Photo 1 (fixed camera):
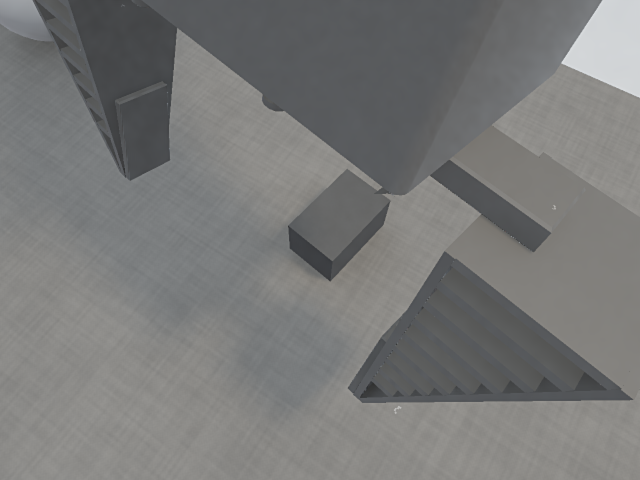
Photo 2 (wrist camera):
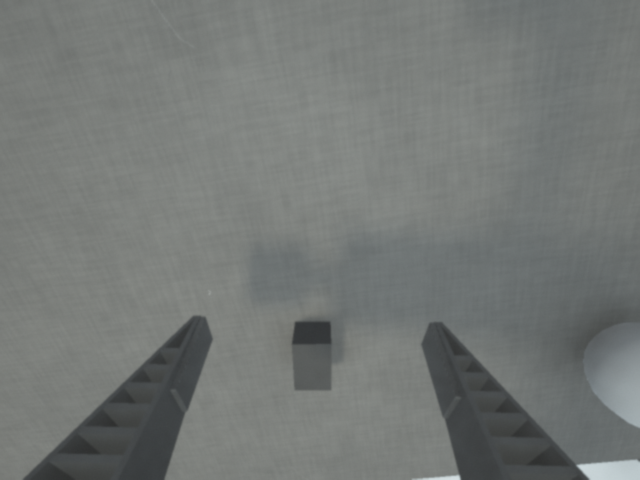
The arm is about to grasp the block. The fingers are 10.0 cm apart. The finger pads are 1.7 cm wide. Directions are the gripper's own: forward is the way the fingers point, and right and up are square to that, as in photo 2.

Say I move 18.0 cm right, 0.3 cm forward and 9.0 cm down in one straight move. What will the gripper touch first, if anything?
The ball

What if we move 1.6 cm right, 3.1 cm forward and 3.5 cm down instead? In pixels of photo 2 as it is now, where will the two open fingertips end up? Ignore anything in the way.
(263, 322) and (424, 326)

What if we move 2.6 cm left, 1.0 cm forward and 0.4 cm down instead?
(164, 314) and (364, 319)

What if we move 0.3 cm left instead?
(204, 327) and (419, 333)

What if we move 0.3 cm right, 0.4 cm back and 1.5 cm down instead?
(220, 353) and (427, 358)

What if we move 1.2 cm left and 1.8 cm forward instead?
(197, 297) and (391, 302)

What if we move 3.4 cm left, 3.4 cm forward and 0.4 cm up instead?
(165, 270) and (347, 275)
